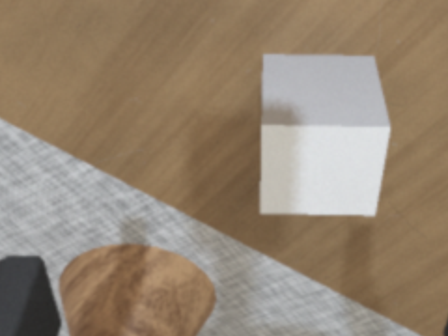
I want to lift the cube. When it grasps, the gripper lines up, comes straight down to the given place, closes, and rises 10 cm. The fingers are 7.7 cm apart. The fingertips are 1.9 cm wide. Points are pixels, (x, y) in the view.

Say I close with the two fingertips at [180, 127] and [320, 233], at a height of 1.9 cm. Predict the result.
It slips out as the fingers close.
